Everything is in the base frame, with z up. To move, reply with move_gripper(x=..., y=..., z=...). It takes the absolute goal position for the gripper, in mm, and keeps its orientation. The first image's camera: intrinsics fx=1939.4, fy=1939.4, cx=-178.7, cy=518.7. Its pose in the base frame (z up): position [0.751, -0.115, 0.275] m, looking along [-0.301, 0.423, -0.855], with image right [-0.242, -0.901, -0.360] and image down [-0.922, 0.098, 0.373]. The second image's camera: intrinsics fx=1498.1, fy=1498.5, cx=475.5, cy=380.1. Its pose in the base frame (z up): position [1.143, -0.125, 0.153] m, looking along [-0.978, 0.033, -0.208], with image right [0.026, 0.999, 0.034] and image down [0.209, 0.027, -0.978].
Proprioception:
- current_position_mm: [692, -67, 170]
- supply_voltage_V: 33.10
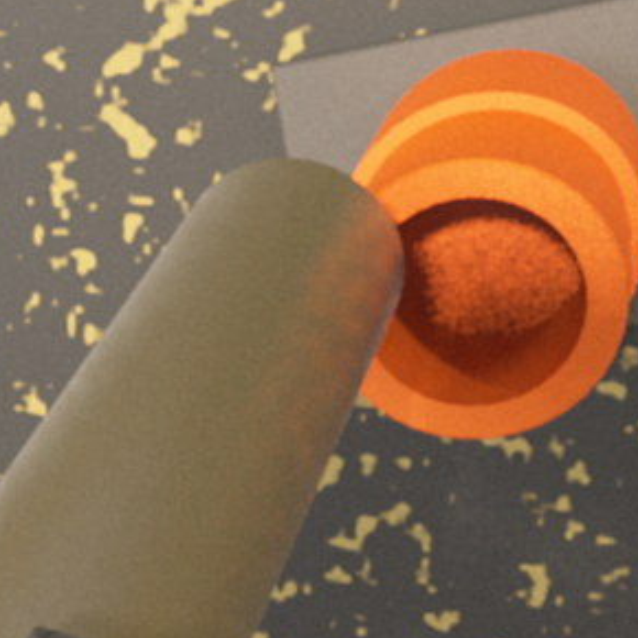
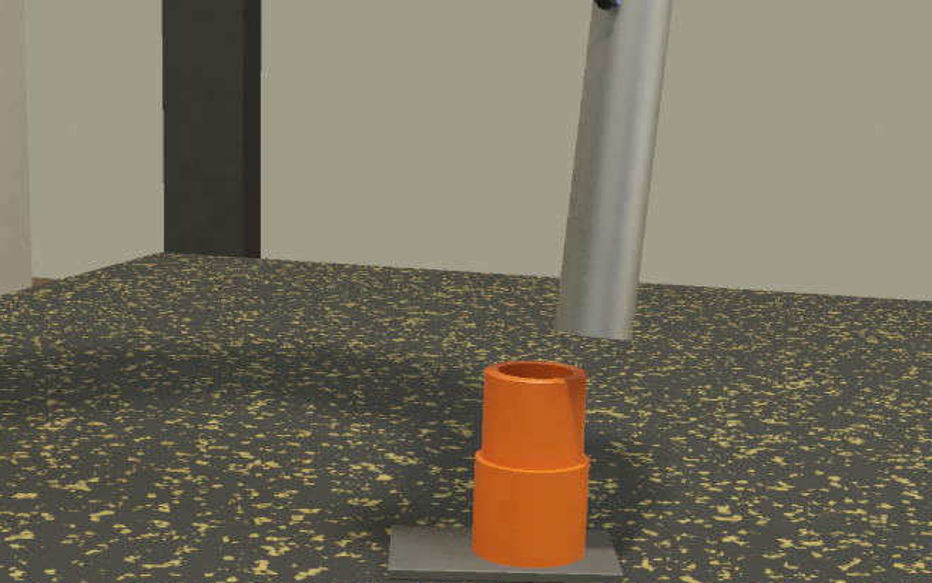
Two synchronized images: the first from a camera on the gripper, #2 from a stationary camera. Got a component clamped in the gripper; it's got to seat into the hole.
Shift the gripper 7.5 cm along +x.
move_gripper(x=767, y=-67, z=170)
